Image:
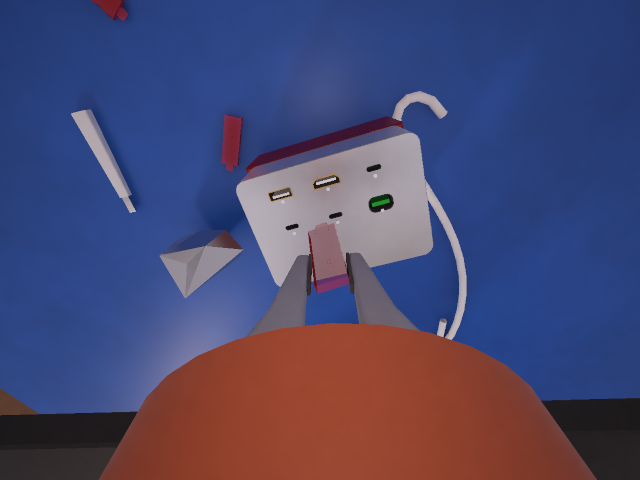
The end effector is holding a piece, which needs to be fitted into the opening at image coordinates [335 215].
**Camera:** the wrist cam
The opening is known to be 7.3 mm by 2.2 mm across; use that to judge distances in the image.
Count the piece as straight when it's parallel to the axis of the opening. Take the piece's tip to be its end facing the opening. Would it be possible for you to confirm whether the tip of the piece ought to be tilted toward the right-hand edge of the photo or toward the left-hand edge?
It ought to be tilted toward the right-hand edge.
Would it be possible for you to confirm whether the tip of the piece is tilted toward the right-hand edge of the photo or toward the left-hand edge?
It is tilted toward the left-hand edge.
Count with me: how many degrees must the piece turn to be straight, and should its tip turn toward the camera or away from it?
8 degrees, away from the camera.
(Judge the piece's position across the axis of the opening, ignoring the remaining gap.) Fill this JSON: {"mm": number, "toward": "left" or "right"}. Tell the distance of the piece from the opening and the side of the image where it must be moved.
{"mm": 7.9, "toward": "right"}
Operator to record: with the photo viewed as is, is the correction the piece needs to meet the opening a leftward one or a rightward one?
Rightward
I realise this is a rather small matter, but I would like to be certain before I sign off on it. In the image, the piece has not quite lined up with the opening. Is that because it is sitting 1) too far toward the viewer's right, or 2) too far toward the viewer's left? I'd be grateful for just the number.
2
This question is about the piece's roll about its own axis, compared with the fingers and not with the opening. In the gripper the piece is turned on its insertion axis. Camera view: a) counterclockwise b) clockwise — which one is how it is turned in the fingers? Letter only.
a
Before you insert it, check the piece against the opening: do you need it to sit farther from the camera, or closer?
Farther
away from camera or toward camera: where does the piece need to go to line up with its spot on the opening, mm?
away from camera, 6.6 mm
